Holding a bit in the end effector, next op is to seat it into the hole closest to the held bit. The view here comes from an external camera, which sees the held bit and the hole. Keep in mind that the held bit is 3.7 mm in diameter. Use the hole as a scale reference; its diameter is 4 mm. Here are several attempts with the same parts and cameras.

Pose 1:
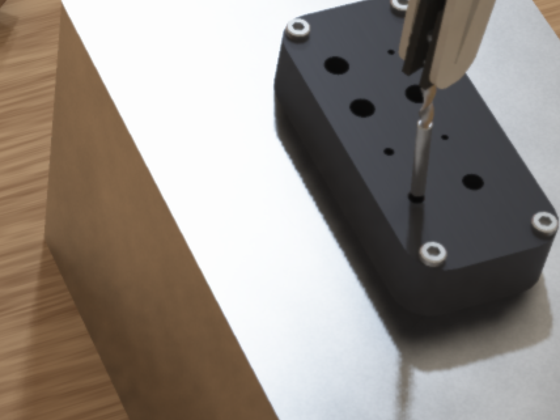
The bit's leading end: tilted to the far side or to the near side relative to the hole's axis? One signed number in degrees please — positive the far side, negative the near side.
5
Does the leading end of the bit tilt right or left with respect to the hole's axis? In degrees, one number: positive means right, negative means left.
6
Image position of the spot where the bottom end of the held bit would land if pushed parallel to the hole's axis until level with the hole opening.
(416, 197)
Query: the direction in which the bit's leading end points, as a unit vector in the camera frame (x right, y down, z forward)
[0.11, 0.54, 0.84]
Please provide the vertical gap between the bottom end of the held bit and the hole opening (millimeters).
2.1

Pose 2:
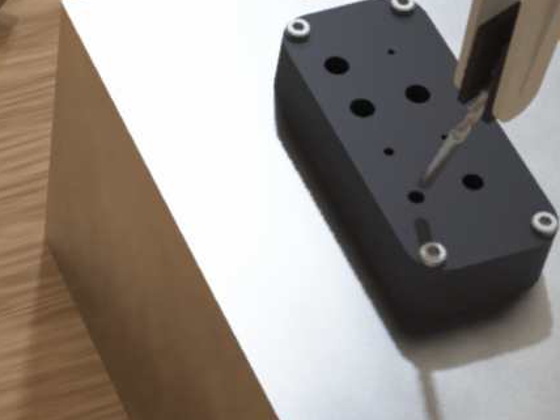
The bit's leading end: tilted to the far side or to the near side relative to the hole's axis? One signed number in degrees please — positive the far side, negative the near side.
13
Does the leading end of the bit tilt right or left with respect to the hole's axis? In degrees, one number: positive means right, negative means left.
-9
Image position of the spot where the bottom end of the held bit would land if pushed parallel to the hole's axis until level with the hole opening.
(418, 202)
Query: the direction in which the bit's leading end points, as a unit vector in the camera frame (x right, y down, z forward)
[-0.11, 0.35, 0.93]
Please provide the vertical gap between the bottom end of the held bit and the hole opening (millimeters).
7.0

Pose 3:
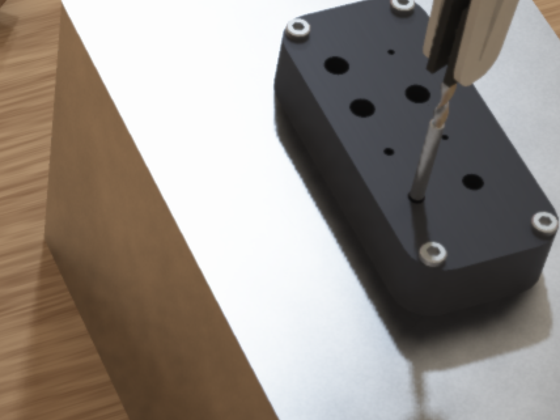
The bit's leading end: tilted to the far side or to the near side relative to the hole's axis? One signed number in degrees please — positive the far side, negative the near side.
0
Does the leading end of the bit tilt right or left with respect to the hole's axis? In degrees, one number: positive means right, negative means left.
0
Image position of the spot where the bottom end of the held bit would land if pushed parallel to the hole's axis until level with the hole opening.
(416, 196)
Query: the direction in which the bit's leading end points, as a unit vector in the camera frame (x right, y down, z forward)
[-0.02, 0.58, 0.81]
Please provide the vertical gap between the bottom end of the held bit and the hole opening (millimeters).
0.6

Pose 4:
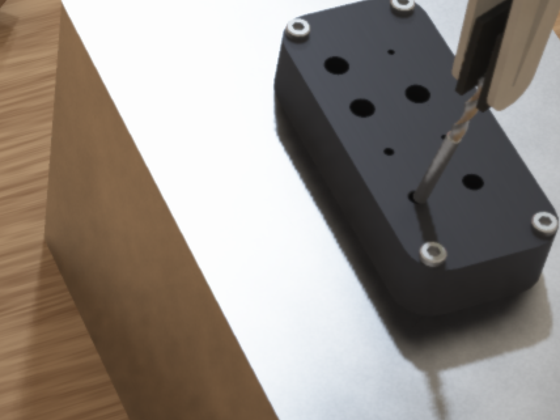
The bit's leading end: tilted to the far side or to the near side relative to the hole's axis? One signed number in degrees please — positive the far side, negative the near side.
4
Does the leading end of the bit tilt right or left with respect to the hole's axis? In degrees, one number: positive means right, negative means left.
-8
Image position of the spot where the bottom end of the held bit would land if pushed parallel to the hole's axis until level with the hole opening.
(419, 199)
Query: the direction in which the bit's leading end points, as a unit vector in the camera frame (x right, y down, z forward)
[-0.14, 0.49, 0.86]
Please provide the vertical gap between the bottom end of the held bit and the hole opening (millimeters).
0.4

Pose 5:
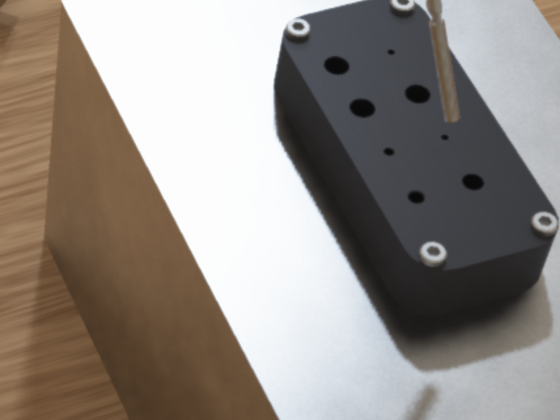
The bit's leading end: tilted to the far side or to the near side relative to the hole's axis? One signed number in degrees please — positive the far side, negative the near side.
-14
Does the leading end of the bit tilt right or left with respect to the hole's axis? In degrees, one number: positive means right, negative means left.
22
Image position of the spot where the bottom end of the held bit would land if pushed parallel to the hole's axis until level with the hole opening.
(428, 201)
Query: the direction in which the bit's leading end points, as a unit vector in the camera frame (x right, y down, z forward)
[0.25, 0.80, 0.54]
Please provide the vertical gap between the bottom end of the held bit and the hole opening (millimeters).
30.4

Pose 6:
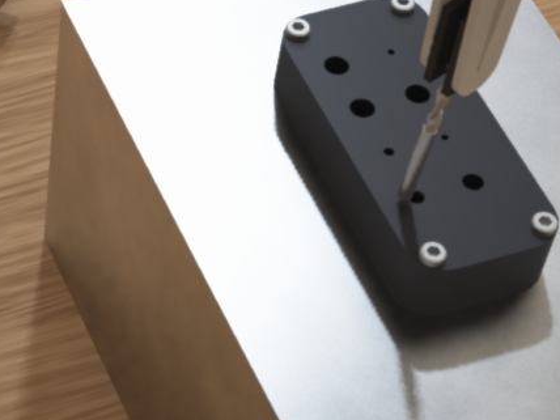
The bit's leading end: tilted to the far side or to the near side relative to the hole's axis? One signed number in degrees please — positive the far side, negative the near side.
2
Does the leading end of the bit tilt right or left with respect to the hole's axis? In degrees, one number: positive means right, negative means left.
-3
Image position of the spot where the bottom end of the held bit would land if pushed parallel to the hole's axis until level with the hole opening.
(403, 199)
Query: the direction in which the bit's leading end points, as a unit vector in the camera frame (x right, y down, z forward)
[-0.07, 0.54, 0.84]
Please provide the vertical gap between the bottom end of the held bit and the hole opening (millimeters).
1.5

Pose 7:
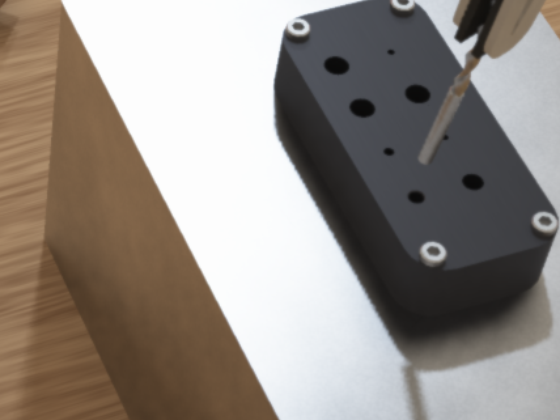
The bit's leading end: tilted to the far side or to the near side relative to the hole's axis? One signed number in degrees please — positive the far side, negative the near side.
3
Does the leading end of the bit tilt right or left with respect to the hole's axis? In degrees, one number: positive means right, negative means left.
-6
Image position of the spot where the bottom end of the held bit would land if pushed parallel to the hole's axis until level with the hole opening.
(410, 210)
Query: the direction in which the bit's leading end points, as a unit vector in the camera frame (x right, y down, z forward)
[-0.10, 0.51, 0.85]
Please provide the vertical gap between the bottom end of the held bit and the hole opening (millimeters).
19.5
